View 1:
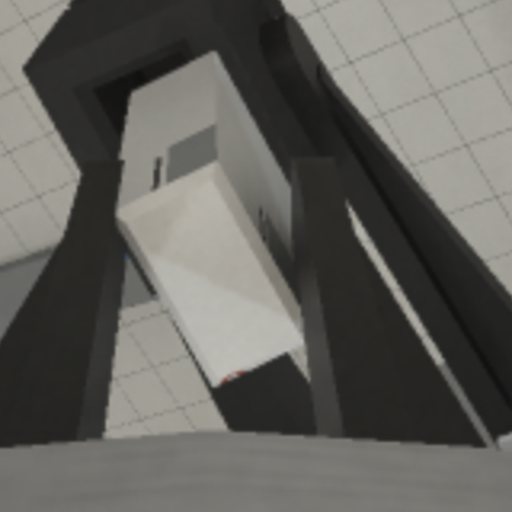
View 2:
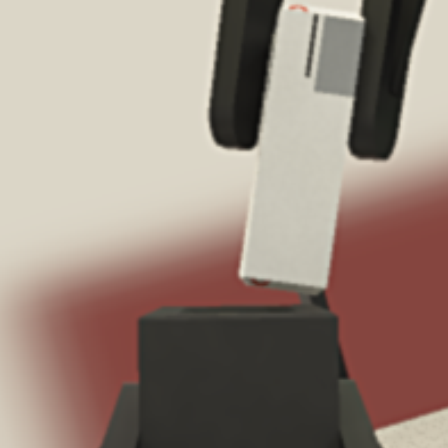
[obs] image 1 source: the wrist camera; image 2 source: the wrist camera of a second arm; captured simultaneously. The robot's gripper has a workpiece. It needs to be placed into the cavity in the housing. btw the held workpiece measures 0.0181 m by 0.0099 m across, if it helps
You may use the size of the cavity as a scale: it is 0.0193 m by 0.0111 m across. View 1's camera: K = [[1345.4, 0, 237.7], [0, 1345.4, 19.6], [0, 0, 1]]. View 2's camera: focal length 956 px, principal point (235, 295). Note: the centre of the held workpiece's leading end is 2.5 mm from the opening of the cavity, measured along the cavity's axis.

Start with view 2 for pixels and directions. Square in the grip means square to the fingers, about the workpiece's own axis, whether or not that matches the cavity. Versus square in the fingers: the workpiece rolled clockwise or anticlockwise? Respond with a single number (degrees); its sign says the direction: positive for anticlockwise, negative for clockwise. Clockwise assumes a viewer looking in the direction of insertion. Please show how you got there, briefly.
Across its tip, its midline runs from (247, 284) to (309, 293)
Square in the fingers, that would run from (250, 285) to (307, 293)
So it's rolled about 28° anticlockwise
Final answer: 28
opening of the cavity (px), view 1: (174, 150)
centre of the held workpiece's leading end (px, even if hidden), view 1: (213, 140)
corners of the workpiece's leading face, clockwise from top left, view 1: (144, 93), (210, 59), (281, 186), (215, 219)
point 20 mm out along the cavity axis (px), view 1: (141, 238)
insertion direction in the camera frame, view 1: [0.12, -0.33, 0.94]
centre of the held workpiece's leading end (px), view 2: (278, 289)
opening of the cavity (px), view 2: (237, 309)
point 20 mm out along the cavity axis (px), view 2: (235, 150)
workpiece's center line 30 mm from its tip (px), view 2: (312, 53)
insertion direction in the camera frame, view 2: [0.02, 1.00, 0.02]
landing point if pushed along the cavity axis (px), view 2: (278, 308)
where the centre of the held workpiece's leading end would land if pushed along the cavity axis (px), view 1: (216, 131)
